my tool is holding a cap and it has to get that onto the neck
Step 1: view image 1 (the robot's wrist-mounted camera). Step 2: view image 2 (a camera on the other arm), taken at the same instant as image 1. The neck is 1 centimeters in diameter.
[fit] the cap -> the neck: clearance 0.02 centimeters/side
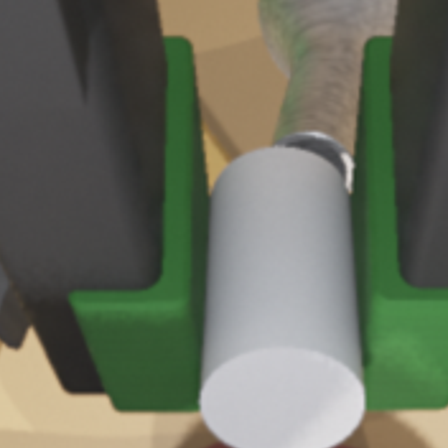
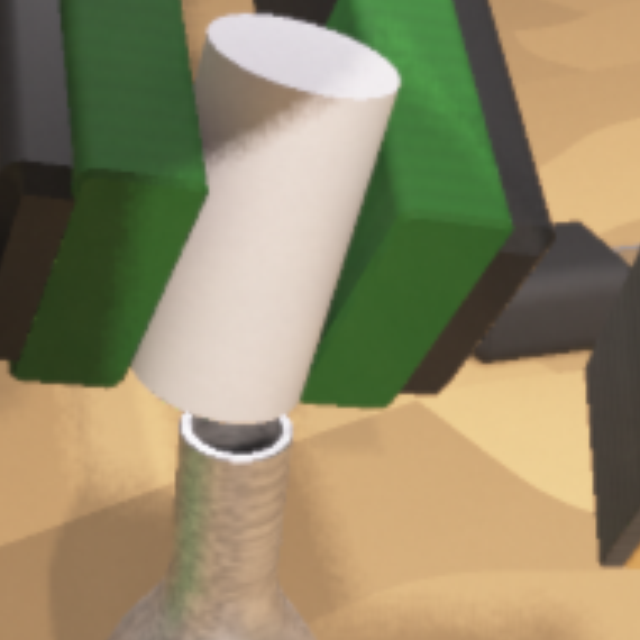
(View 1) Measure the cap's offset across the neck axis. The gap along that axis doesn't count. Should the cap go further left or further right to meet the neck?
right
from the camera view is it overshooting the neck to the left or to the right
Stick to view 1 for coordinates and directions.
to the left
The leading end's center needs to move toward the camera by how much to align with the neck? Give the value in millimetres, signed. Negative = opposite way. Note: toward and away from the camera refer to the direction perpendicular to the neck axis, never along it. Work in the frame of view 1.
1
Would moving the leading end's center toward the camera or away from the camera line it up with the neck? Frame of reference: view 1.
toward
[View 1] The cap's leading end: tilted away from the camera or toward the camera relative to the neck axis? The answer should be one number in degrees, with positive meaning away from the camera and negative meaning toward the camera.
3
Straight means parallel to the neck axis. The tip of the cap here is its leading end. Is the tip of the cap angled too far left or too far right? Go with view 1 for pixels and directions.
Too far left
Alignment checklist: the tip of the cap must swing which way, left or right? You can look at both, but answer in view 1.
right
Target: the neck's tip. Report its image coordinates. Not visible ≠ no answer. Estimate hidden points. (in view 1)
(310,171)
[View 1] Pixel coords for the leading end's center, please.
(280,203)
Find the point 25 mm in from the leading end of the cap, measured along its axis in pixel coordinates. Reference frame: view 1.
(282,373)
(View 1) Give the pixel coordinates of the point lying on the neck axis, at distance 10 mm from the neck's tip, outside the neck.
(296,230)
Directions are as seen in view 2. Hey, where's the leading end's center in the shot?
(214,375)
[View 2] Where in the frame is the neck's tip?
(236,426)
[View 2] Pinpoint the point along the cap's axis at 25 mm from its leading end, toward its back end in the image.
(290,102)
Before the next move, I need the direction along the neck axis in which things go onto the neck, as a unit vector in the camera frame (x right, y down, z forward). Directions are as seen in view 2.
[-0.09, 0.80, 0.59]
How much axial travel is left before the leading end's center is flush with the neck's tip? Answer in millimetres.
6 mm
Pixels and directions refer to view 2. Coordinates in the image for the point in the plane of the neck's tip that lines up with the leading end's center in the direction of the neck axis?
(210,429)
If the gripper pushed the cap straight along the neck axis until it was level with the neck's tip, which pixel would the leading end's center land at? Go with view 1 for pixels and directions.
(289,169)
